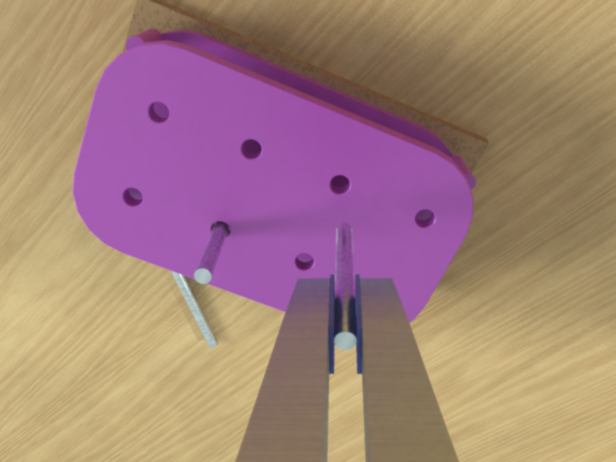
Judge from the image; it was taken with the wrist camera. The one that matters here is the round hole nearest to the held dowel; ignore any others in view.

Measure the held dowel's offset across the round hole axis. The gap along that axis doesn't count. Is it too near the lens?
No
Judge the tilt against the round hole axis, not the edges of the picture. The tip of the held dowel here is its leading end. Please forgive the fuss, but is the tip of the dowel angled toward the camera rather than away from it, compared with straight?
Yes
